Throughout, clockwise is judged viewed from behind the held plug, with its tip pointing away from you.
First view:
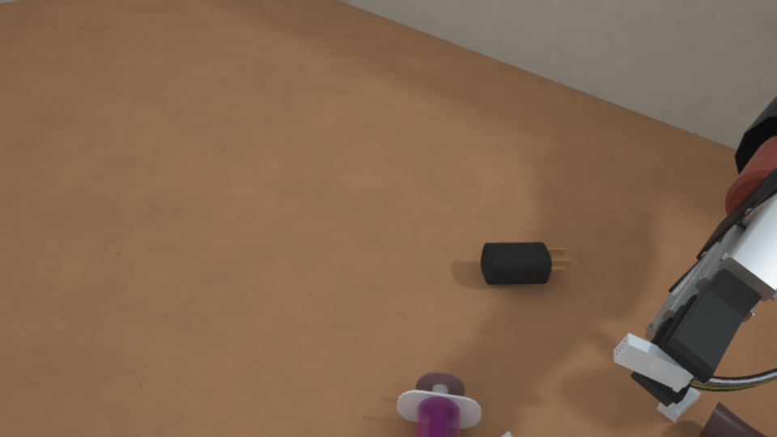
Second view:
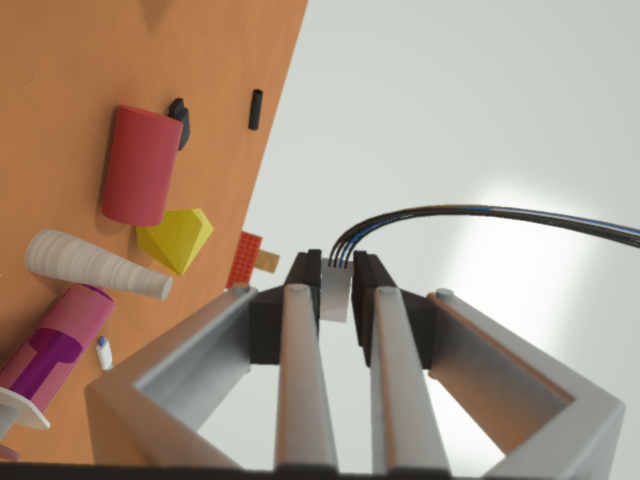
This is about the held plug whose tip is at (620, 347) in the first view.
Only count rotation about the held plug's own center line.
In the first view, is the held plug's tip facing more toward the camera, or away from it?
toward
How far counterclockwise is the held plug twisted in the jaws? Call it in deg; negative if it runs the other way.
-7
